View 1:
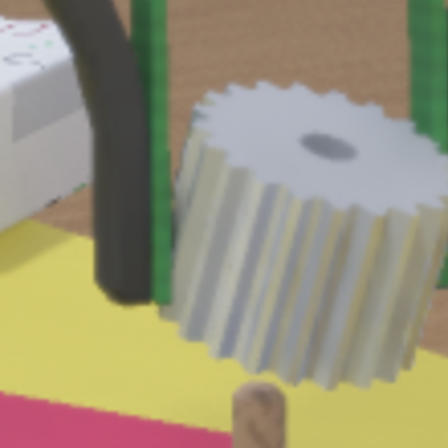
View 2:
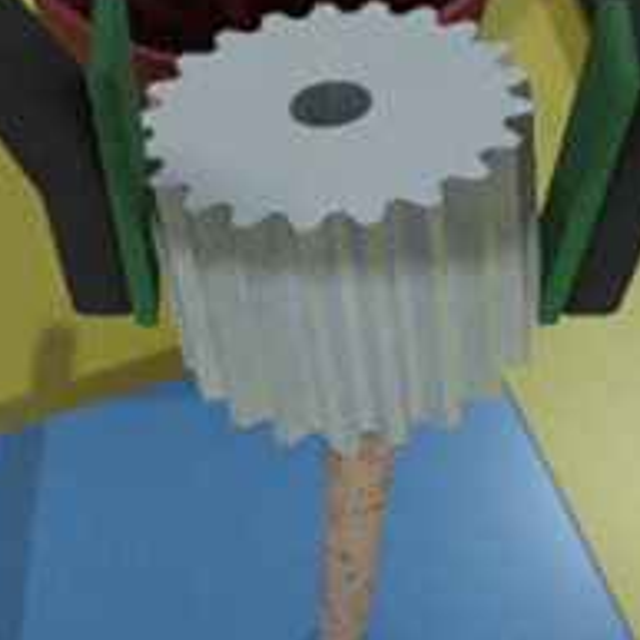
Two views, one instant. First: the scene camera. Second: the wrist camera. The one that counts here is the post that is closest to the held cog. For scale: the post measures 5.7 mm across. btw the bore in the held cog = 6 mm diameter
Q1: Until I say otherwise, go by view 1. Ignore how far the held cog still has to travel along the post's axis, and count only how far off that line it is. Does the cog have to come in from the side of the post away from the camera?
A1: No
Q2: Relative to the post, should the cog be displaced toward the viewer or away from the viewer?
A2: Away from the viewer
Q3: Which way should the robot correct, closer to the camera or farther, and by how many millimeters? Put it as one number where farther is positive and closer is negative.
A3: +4.5 mm
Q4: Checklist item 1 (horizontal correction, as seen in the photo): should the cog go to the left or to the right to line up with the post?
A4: Left
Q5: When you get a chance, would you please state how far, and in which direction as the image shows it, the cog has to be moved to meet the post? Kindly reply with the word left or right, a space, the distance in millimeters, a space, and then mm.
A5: left 2.2 mm
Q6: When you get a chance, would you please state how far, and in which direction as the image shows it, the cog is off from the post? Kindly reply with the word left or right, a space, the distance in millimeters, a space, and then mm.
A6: right 2.2 mm
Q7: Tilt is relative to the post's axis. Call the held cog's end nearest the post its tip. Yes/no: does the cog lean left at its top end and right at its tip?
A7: no
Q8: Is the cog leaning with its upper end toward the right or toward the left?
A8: Its upper end is leaning toward the right.
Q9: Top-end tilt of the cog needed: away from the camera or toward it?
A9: The top end needs tilting 13.0° away from the camera.
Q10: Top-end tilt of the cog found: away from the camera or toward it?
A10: The top end is tilted 13.0° toward the camera.
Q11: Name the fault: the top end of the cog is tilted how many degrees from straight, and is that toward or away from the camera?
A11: 13.0 degrees toward the camera
